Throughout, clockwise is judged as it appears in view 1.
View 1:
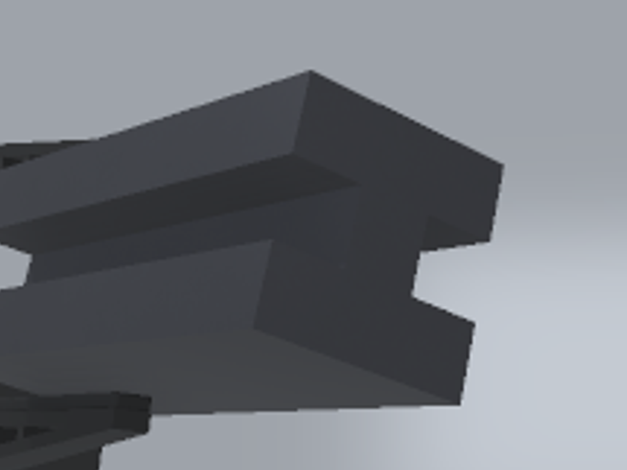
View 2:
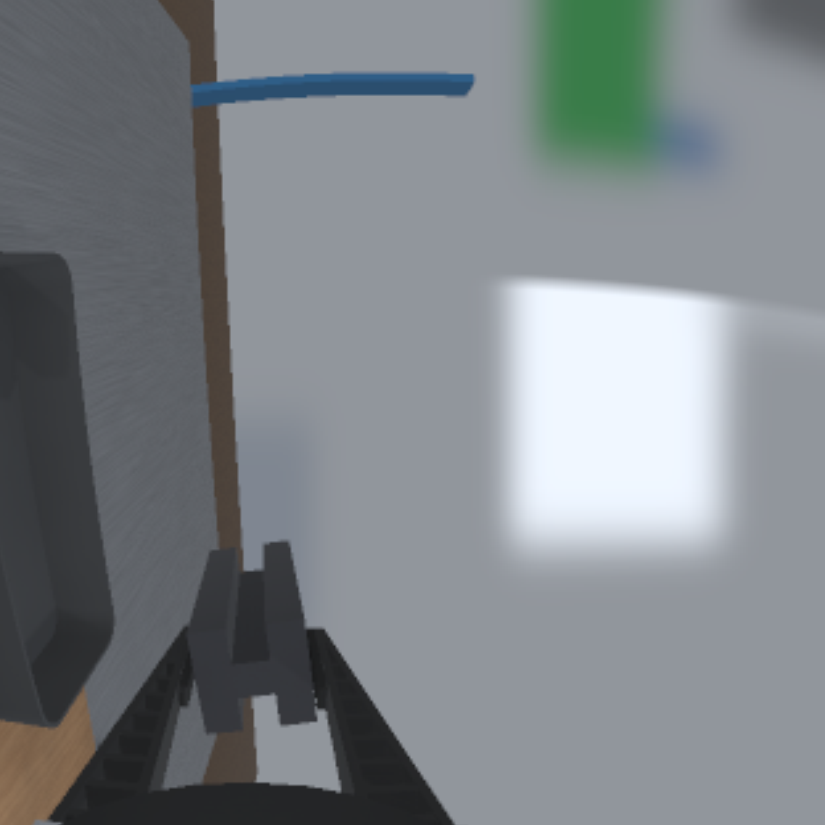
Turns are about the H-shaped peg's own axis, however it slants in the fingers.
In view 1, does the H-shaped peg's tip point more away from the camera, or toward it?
toward

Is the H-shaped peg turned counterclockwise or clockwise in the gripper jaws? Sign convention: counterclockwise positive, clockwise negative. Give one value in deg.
-9
